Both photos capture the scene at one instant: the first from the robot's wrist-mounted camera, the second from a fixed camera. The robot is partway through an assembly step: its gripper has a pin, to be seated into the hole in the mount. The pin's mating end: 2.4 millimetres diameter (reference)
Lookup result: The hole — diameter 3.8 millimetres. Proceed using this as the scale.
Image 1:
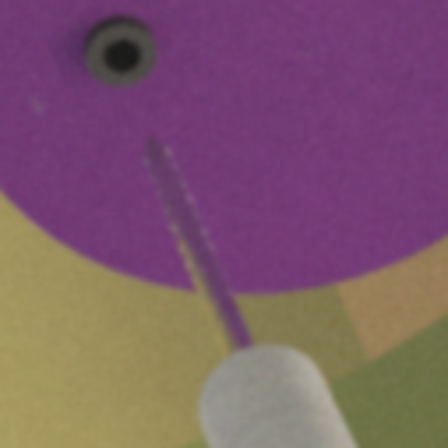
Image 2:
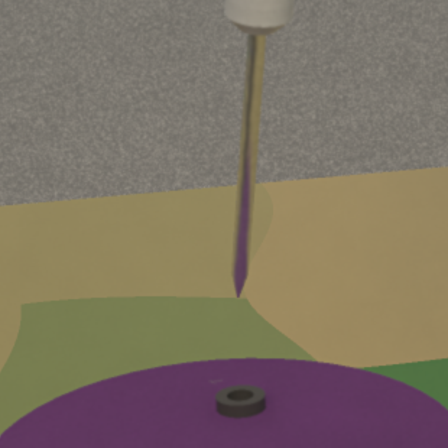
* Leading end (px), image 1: [149, 138]
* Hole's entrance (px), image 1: [121, 56]
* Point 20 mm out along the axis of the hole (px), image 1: [147, 181]
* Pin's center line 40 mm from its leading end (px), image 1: [257, 392]
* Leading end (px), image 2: [238, 296]
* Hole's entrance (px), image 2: [240, 395]
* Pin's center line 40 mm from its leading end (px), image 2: [257, 24]
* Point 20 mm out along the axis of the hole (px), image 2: [231, 258]
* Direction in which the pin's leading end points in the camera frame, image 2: [-0.06, 0.94, 0.33]
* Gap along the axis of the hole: 15 mm
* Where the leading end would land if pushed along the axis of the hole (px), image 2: [244, 398]
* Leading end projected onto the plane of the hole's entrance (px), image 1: [130, 48]

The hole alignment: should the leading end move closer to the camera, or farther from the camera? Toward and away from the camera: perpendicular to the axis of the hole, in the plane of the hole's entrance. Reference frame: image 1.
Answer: Farther

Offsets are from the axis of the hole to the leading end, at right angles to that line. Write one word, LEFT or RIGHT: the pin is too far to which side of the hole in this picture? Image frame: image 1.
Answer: RIGHT

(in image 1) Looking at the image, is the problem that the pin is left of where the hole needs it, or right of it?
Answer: It's right of it.

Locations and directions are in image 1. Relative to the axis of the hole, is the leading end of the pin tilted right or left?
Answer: Left

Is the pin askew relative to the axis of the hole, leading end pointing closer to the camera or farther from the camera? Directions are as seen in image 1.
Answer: Farther

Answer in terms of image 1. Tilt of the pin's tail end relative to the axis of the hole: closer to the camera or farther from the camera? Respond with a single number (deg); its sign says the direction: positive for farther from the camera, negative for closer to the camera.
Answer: -8

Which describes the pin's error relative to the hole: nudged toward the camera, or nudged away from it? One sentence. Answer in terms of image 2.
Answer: It's nudged toward the camera.

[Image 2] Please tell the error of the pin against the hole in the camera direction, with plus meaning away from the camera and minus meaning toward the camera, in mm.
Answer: -1 mm

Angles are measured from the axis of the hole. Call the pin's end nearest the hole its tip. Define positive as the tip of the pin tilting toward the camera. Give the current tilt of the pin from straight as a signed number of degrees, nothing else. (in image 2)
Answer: -6

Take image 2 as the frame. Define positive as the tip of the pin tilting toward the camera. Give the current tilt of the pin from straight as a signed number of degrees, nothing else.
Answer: -6
